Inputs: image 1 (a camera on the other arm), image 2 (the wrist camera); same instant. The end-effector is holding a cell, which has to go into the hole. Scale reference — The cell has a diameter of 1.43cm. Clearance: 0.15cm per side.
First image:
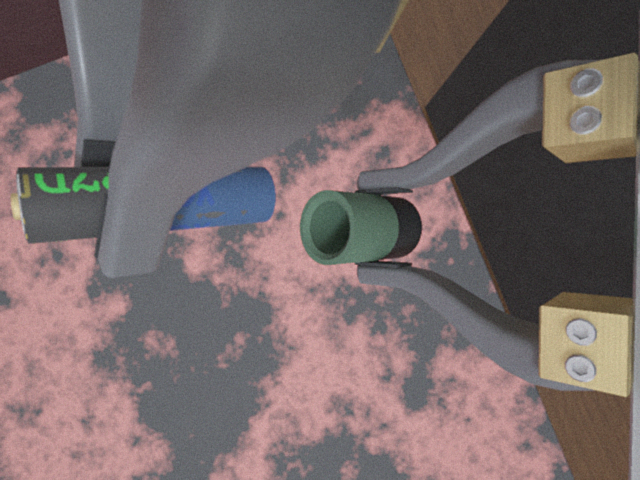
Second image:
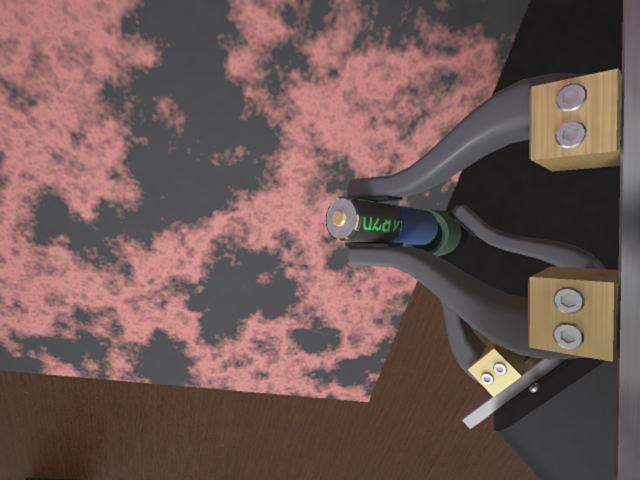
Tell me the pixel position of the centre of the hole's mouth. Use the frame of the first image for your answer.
[325, 227]
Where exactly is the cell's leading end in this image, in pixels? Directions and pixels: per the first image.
[263, 194]
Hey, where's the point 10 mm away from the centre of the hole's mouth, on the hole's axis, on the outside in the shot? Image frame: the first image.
[302, 227]
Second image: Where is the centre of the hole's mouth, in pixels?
[423, 234]
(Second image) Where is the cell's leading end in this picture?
[422, 227]
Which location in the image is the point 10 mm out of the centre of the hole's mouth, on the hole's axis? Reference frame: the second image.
[416, 234]
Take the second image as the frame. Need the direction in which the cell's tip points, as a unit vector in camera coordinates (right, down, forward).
[0.71, 0.03, 0.71]
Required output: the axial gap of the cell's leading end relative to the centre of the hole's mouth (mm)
27.9 mm
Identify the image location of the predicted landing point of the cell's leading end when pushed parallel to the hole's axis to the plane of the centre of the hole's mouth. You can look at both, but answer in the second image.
[441, 226]
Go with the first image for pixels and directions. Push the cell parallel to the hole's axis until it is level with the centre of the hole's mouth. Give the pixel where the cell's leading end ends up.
[334, 199]
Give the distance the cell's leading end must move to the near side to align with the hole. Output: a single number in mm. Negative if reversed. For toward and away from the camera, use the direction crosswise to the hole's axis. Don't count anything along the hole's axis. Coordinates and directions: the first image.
-3.5
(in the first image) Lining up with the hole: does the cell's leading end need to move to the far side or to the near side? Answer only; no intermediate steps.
Far side
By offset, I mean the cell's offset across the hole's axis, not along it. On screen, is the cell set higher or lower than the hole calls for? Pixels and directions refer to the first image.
higher
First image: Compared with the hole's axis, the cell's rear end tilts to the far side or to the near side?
Far side
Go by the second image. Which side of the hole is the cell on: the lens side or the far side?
the lens side
